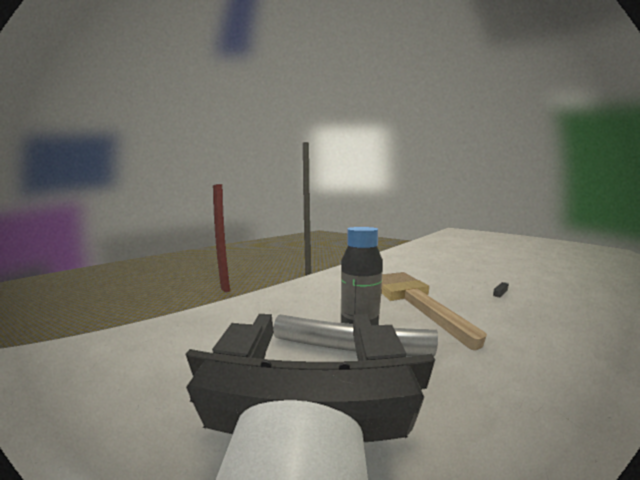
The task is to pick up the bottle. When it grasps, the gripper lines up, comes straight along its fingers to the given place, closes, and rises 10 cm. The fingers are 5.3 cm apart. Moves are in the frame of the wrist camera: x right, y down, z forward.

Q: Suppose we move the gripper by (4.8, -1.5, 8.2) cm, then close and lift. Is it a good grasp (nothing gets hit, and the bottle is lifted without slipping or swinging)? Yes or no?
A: Yes
